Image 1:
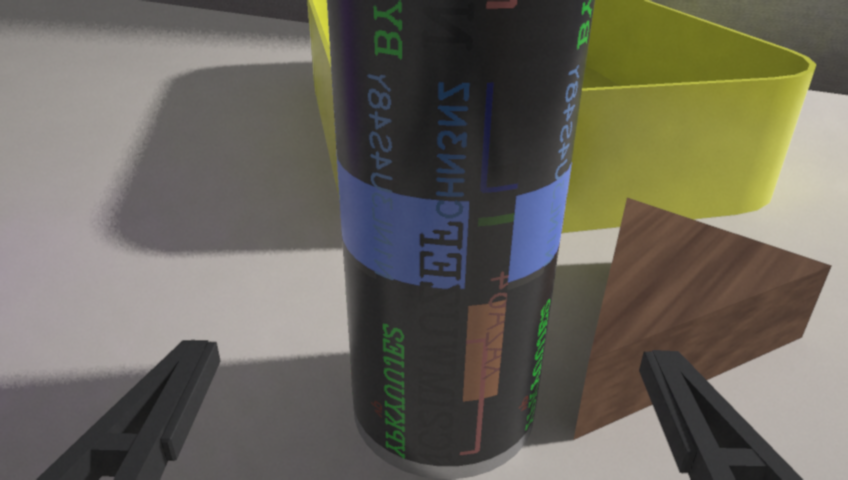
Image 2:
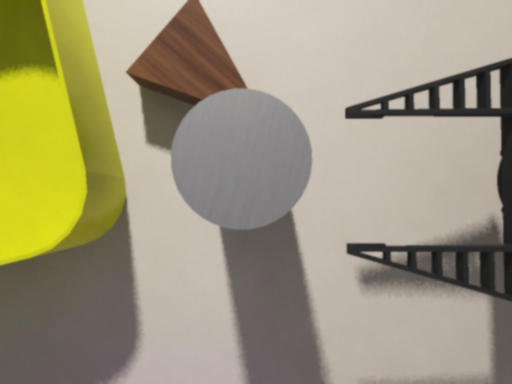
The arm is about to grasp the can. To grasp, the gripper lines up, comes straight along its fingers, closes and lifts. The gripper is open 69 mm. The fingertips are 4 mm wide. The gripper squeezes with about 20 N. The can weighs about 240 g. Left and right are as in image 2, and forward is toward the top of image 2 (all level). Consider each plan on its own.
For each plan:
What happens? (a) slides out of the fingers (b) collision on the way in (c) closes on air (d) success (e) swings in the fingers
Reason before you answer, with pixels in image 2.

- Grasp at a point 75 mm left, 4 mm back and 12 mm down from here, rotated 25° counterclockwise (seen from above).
Open fingertips: [187, 135] and [238, 242]
Their height above the table: 55 mm
Way in: clear.
The fingers overlap it by 48 mm from their tips.
Width at the pads: 52 mm
Once gripped, the pads press on it about 5° from head-on.
Weight: about 240 g
Center of mass: [246, 172]
The pads can hold that.
Answer: d

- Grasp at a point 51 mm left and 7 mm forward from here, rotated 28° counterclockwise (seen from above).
Open fingertips: [224, 112] and [283, 223]
Their height above the table: 67 mm
Way in: clear.
The fingers overlap it by 21 mm from their tips.
Width at the pads: 51 mm
Once gripped, the pads press on it about 15° from head-on.
Weight: about 240 g
Center of mass: [246, 172]
The pads can hold that.
Answer: d

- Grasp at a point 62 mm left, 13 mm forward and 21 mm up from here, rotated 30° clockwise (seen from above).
Open fingertips: [196, 213] and [266, 92]
Their height above the table: 88 mm
Way in: clear.
The fingers overlap it by 36 mm from their tips.
Width at the pads: 52 mm
Once gripped, the pads press on it head-on.
Weight: about 240 g
Center of mass: [246, 172]
The pads can hold that.
Answer: d

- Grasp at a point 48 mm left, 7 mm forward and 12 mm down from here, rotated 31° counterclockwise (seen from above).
Open fingertips: [228, 119] and [289, 220]
Their height above the table: 55 mm
Way in: clear.
The fingers overlap it by 19 mm from their tips.
Width at the pads: 49 mm
Once gripped, the pads press on it about 20° from head-on.
Weight: about 240 g
Center of mass: [246, 172]
The pads can hold that.
Answer: d

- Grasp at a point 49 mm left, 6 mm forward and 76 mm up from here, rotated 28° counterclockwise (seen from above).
Open fingertips: [213, 63] and [306, 237]
Their height above the table: 144 mm
Way in: clear.
Between the pads: nothing. They close 7 mm to the side of it.
Answer: c
